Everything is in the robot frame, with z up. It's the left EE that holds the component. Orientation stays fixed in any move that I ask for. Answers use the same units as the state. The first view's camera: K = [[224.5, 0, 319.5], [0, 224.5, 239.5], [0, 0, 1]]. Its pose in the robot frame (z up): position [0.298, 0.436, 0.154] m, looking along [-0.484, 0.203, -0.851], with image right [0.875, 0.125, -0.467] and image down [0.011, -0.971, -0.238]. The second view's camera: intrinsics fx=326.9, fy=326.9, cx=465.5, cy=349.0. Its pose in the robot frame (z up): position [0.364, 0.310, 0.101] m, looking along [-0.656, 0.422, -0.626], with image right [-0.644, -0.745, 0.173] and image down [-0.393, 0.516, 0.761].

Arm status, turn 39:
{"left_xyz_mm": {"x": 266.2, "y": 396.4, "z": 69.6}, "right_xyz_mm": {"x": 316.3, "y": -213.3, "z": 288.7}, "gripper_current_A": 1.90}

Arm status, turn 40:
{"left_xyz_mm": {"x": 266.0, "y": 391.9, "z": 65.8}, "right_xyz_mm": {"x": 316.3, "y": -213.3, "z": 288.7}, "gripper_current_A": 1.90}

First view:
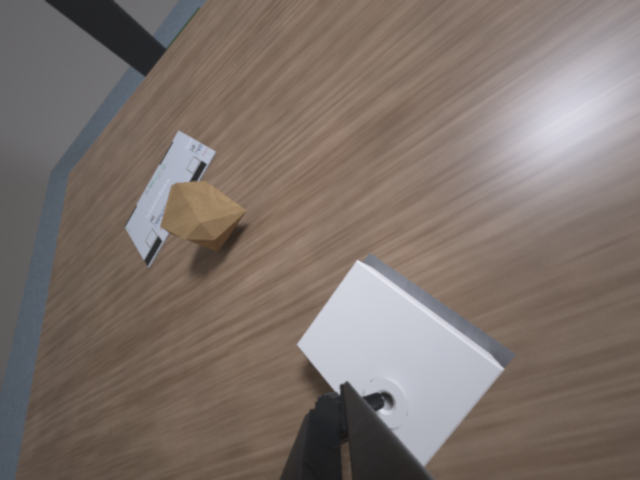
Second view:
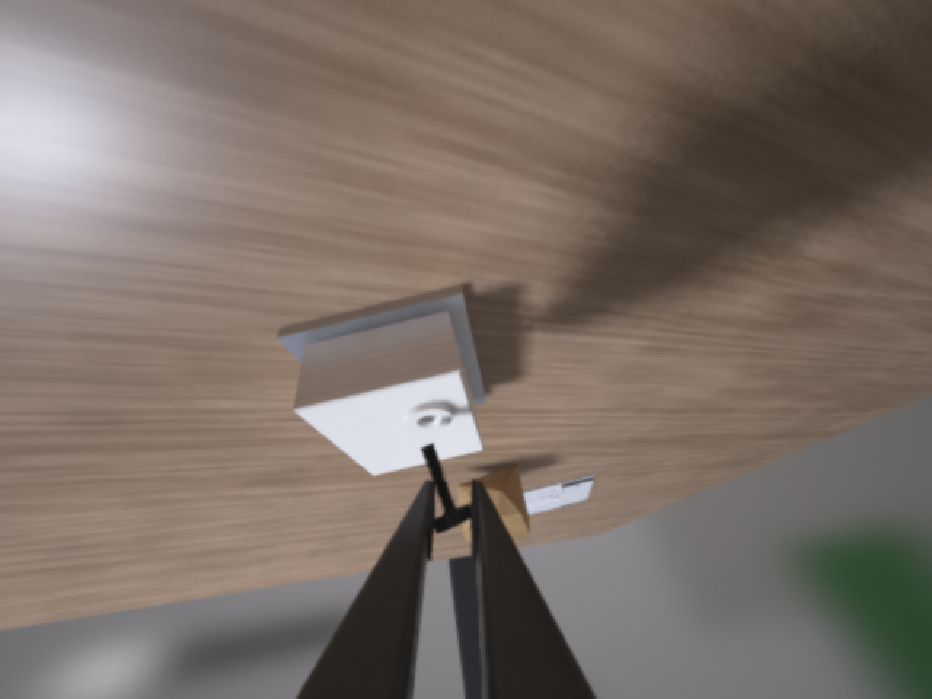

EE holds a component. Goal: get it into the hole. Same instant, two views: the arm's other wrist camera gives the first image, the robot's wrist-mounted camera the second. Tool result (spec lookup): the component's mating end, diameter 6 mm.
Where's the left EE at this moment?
{"x": 266.0, "y": 391.9, "z": 65.8}
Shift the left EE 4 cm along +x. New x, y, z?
{"x": 306.0, "y": 391.9, "z": 65.8}
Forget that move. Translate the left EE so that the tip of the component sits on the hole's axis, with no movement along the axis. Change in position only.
{"x": 0.8, "y": -3.3, "z": 0.0}
